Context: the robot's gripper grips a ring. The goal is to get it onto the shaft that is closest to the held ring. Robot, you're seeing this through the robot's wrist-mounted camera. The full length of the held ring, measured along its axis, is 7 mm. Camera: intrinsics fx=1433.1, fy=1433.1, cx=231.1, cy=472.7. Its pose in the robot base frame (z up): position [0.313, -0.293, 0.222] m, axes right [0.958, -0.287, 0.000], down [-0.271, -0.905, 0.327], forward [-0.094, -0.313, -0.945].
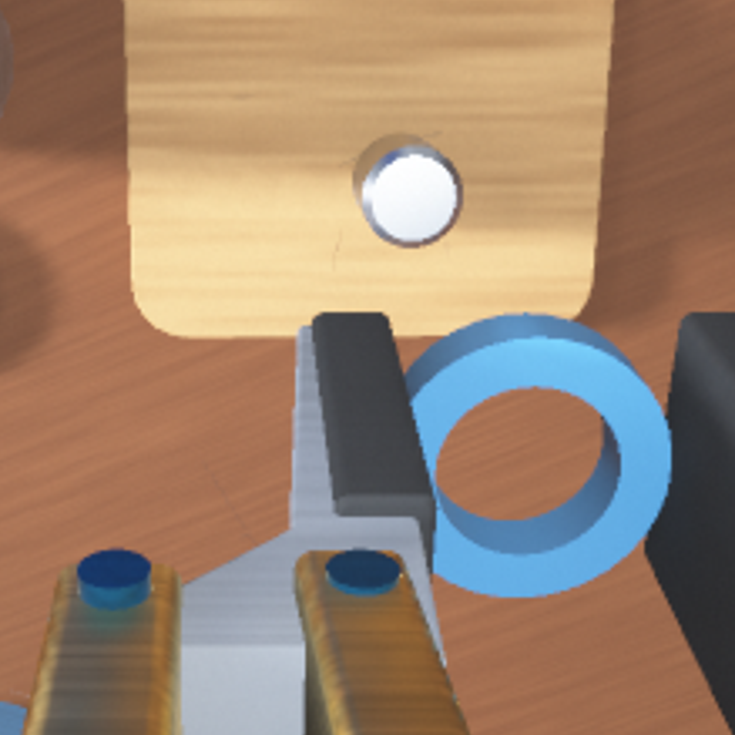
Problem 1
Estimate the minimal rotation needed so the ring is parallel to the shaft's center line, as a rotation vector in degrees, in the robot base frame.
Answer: [-5, 2, 0]
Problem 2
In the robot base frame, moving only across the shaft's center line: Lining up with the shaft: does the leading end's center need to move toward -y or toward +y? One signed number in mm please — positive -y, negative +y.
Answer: -14.2
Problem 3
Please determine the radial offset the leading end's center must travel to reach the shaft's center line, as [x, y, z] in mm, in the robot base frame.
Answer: [1.5, 14.2, 0.0]
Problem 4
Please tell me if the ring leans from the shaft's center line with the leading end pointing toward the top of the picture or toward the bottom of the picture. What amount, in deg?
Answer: up, 5 degrees
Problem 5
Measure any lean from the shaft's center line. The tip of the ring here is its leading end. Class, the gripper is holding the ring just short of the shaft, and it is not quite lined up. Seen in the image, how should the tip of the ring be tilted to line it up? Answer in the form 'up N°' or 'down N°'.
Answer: down 5°
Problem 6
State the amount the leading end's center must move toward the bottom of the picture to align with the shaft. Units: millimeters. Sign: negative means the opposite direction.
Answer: -14.0
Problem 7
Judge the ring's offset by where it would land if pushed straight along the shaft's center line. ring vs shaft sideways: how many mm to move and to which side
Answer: 2.7 mm, left
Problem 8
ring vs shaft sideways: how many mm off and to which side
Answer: 2.7 mm, right
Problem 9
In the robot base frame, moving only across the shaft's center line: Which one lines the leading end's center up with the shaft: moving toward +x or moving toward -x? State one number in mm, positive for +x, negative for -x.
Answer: 1.5
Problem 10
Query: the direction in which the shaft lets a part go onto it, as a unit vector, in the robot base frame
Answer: [0.00, 0.00, -1.00]
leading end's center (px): (514, 441)
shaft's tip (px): (413, 198)
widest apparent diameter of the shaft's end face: 86 px
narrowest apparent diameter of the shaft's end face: 82 px
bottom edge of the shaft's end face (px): (412, 240)
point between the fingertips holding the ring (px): (521, 439)
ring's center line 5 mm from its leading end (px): (523, 463)
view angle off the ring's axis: 25 degrees
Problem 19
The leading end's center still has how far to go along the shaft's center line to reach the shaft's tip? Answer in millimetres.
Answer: Hard to tell from nearly end-on: probably 48 to 69 mm. A look from the side would help.
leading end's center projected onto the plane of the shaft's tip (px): (428, 301)
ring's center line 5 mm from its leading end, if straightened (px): (524, 458)
